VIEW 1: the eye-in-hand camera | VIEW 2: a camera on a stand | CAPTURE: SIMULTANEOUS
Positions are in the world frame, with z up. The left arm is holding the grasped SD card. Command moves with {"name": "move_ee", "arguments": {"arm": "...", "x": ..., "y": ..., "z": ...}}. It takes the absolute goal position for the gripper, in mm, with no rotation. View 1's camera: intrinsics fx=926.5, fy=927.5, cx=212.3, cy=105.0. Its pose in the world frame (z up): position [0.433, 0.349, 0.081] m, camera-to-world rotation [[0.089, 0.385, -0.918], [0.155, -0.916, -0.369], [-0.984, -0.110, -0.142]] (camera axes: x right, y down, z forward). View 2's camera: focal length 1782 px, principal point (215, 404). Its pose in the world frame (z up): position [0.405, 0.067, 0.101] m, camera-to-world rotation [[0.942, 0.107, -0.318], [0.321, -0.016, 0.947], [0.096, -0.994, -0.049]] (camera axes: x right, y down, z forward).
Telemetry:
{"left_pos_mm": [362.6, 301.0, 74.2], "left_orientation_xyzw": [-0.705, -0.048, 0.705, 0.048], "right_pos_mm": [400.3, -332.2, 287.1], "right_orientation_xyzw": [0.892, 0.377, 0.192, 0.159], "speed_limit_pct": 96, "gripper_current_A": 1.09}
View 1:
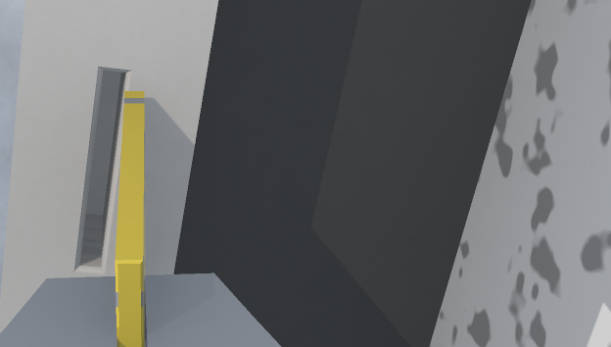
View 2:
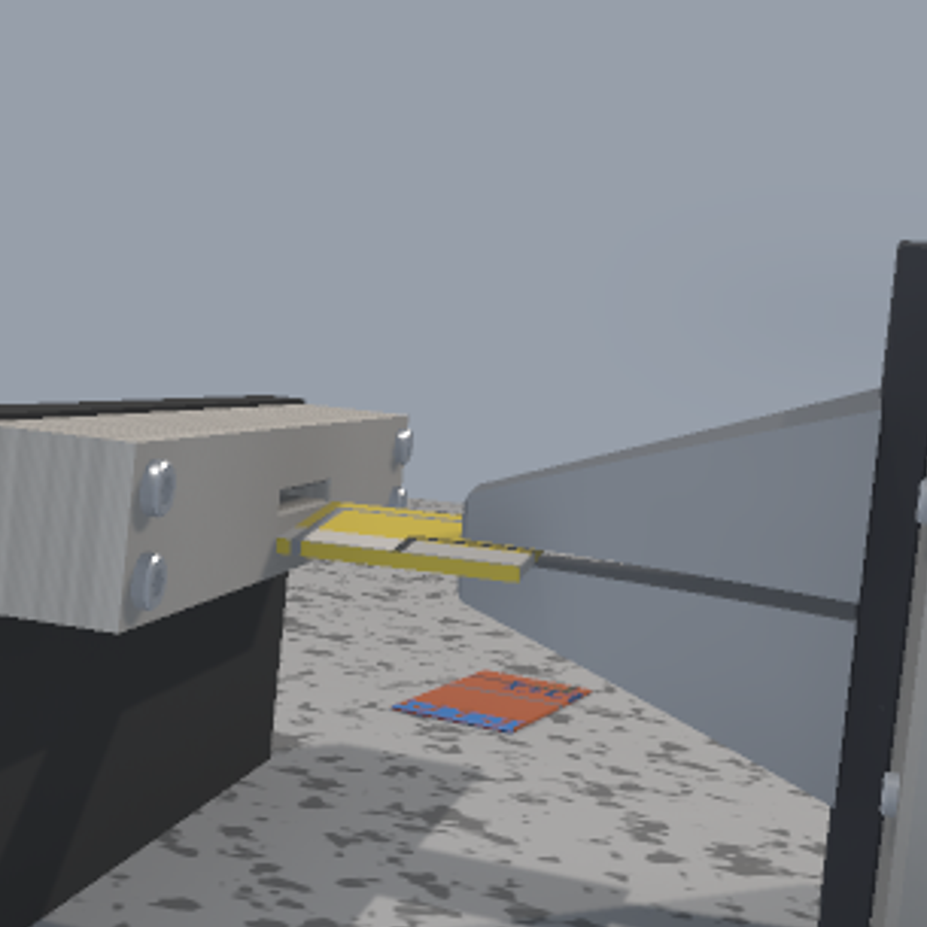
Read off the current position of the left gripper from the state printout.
[362.6, 301.0, 74.2]
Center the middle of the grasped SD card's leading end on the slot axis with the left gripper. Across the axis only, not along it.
{"name": "move_ee", "arguments": {"arm": "left", "x": 362.6, "y": 302.0, "z": 78.1}}
